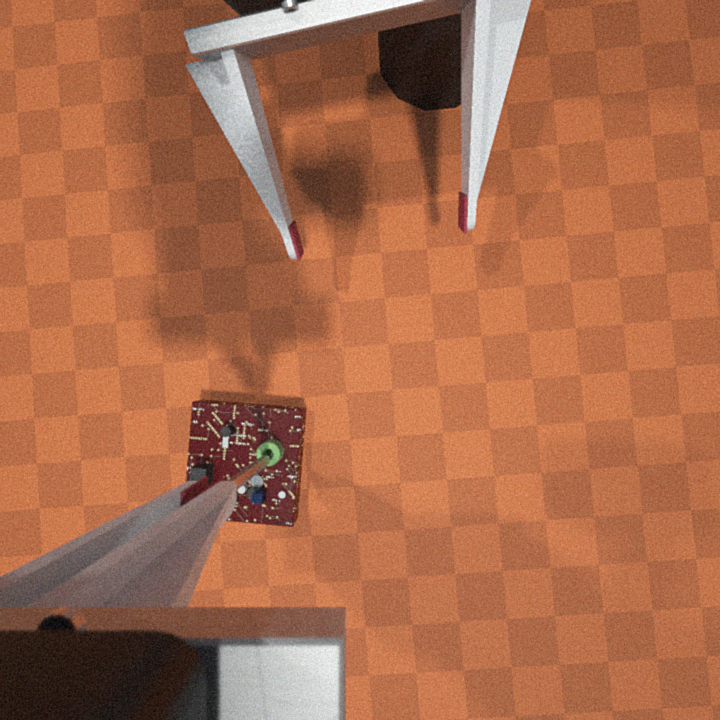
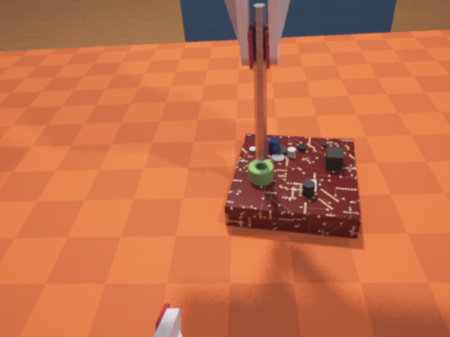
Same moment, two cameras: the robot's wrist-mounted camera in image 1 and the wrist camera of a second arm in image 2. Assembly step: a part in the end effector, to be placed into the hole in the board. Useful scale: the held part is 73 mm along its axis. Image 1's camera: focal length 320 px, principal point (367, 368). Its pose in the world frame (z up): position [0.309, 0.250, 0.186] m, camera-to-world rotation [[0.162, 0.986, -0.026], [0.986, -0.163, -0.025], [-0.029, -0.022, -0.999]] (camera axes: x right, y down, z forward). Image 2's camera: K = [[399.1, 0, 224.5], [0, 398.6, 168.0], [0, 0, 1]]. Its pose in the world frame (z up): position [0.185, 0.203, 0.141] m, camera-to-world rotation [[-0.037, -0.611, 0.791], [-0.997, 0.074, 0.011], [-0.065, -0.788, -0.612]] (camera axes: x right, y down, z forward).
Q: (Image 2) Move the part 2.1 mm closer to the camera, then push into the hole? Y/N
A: No. Roll the part 6° clockwise, as seen from its back end. Then make that move, and slide it straight in.
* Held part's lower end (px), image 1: (265, 459)
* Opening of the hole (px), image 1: (267, 454)
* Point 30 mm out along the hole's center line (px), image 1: (243, 471)
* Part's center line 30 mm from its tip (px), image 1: (240, 478)
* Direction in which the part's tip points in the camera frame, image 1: [0.03, 0.02, 1.00]
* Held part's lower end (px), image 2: (261, 158)
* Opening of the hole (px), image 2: (260, 165)
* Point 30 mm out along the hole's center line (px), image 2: (260, 112)
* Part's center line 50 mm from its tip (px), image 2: (260, 62)
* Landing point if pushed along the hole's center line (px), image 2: (261, 163)
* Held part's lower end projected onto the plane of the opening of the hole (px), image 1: (267, 458)
